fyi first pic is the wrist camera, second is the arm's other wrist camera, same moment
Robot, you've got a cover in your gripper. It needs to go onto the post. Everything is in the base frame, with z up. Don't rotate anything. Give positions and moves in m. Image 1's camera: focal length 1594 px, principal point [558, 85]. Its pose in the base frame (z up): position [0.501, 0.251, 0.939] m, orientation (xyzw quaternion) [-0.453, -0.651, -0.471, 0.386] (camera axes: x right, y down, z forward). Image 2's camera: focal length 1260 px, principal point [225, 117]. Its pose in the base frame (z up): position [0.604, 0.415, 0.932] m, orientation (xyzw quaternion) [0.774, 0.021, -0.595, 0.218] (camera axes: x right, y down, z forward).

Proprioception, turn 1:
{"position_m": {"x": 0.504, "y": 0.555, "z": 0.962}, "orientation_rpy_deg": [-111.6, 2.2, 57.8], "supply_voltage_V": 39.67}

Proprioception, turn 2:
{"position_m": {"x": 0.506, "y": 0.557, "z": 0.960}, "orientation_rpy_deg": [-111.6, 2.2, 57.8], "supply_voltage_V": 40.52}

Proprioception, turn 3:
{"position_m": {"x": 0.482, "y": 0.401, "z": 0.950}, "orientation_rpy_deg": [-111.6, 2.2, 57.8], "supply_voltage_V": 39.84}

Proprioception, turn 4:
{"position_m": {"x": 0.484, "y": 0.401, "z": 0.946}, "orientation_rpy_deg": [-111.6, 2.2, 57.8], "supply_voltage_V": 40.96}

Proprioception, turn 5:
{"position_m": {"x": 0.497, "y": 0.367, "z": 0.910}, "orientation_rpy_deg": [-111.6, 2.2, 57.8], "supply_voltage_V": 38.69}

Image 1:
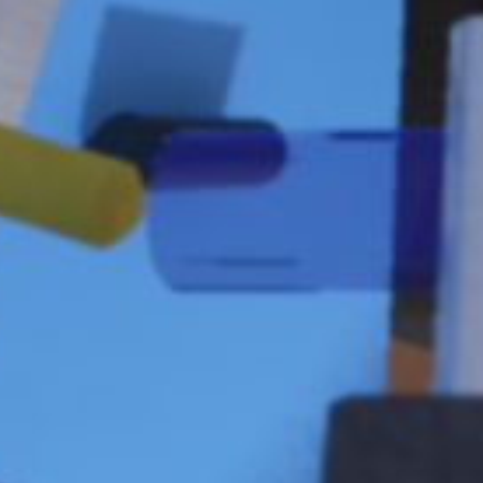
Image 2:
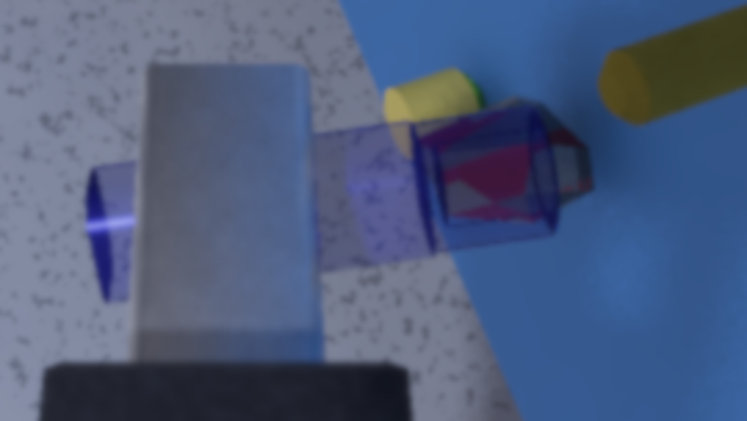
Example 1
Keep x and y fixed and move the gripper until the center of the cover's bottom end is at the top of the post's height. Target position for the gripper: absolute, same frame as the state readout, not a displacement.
{"x": 0.497, "y": 0.367, "z": 0.903}
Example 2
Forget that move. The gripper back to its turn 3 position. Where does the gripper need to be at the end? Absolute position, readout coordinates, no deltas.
{"x": 0.482, "y": 0.401, "z": 0.950}
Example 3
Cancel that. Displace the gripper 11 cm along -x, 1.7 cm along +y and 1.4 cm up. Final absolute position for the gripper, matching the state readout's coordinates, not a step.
{"x": 0.387, "y": 0.384, "z": 0.924}
